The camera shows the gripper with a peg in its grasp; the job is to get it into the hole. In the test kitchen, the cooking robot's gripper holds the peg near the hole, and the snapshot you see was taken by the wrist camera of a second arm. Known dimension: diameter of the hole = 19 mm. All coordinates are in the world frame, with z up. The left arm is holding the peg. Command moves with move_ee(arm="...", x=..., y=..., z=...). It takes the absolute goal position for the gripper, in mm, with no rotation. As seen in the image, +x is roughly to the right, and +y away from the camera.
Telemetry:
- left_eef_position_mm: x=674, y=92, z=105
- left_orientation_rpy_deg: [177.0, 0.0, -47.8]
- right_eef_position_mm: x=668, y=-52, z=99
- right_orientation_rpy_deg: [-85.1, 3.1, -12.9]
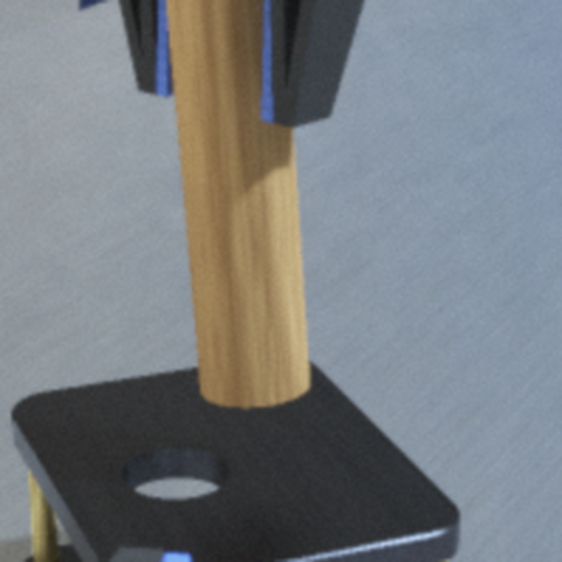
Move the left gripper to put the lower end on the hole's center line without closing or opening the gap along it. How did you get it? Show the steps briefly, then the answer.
Now at x=674, y=92, z=105
Move by x=-14, y=2, z=0
x: 674 - 14 = 660
y: 92 + 2 = 94
z: 105 + 0 = 105
Answer: move_ee(arm="left", x=660, y=94, z=105)
